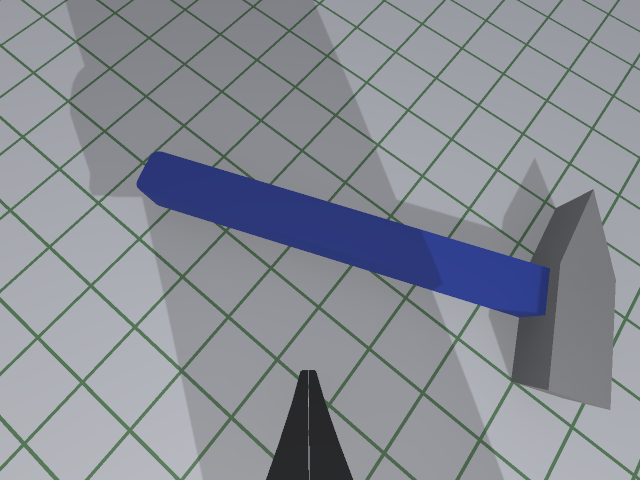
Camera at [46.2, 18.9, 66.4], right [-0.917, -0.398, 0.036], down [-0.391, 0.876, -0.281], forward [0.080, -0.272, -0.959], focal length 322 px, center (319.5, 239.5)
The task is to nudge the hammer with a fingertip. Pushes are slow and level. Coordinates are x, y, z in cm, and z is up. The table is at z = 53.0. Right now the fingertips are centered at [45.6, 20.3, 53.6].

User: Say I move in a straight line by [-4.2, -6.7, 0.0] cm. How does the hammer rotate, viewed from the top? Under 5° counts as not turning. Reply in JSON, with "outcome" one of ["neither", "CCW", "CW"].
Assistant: {"outcome": "CW"}

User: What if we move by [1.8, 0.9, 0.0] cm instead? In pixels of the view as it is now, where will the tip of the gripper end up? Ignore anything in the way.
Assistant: [252, 378]

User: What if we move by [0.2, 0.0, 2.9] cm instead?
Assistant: [300, 385]

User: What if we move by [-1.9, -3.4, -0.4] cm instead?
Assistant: [386, 311]

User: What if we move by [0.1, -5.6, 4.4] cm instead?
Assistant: [385, 200]

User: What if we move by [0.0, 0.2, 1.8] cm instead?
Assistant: [304, 389]

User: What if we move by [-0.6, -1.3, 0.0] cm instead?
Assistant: [335, 350]

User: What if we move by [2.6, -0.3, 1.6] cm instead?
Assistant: [239, 338]
